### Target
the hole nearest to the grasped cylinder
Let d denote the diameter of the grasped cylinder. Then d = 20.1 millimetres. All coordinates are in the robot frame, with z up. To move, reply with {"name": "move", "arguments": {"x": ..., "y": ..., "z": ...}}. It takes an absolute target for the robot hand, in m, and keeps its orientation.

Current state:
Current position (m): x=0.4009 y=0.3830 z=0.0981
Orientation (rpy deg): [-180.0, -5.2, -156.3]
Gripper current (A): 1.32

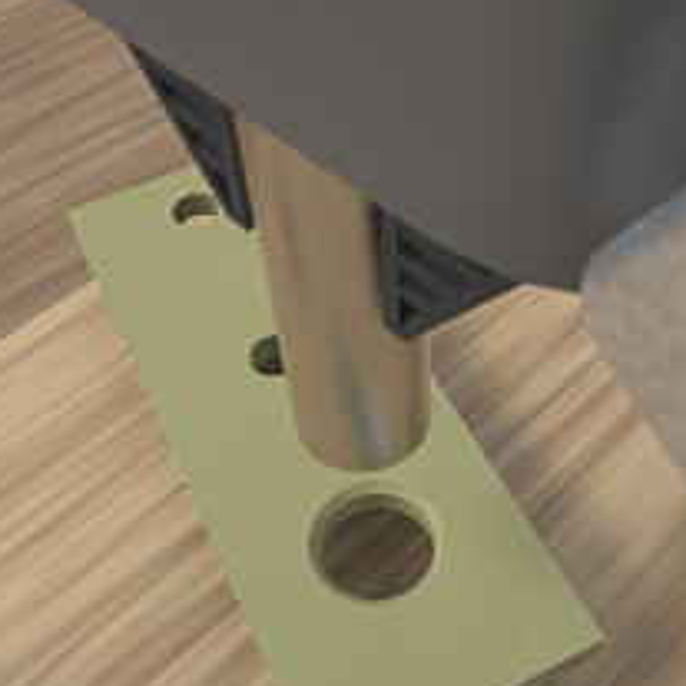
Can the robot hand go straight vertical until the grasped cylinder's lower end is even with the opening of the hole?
{"name": "move", "arguments": {"x": 0.4009, "y": 0.3830, "z": 0.0573}}

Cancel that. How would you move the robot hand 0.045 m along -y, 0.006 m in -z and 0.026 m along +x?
{"name": "move", "arguments": {"x": 0.4269, "y": 0.3380, "z": 0.0921}}
